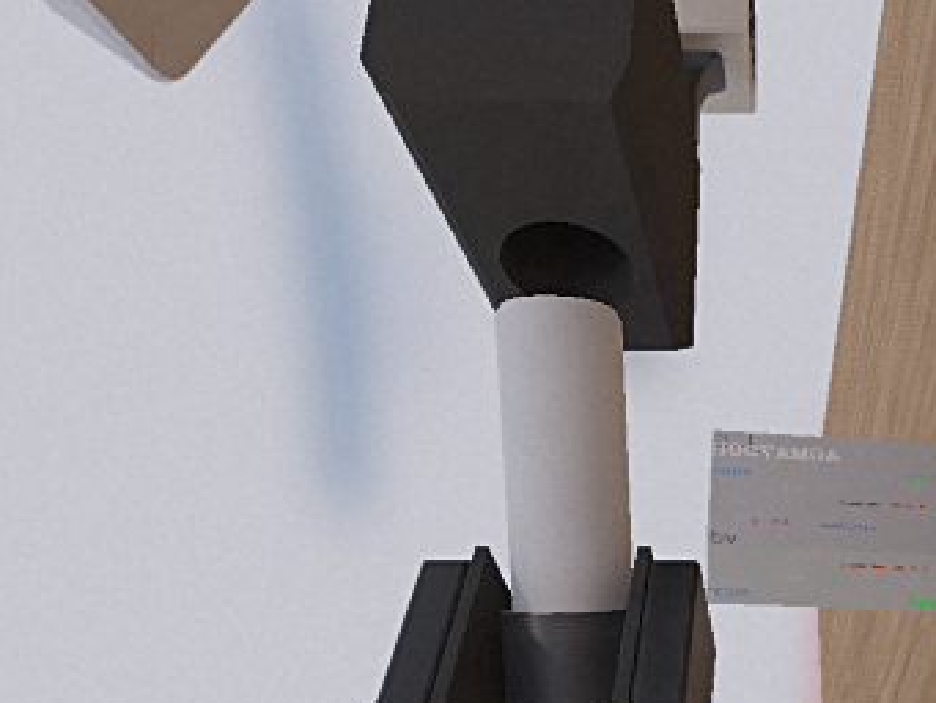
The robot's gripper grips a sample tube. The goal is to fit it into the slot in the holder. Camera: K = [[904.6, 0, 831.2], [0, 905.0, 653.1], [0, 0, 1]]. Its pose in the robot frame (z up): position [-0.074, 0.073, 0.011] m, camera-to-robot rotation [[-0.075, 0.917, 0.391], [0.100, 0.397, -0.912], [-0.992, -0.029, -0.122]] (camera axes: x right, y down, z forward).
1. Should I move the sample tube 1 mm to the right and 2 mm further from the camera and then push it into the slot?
Not yet. Tilt the sample tube's tail end 8° to the left and 22° nearer to the camera, pivoting on its tip. Then make that move, and slide it straight in.

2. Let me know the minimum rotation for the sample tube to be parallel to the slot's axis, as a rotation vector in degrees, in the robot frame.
[2, -3, 23]

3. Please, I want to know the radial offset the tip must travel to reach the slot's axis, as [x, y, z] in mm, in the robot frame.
[1.1, -1.3, -0.4]

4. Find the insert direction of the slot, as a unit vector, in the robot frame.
[-0.77, -0.64, 0.00]

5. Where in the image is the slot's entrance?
(569, 270)

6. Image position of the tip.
(558, 310)

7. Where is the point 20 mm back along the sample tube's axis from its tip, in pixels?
(569, 511)

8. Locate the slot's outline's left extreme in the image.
(499, 255)

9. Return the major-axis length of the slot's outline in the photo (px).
139

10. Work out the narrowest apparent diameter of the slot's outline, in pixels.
86

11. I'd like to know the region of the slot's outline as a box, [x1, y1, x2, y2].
[499, 221, 636, 312]

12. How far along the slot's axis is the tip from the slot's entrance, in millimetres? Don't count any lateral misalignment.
6 mm

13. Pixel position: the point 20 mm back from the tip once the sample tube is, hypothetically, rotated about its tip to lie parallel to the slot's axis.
(542, 491)

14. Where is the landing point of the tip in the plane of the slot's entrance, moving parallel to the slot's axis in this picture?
(563, 258)
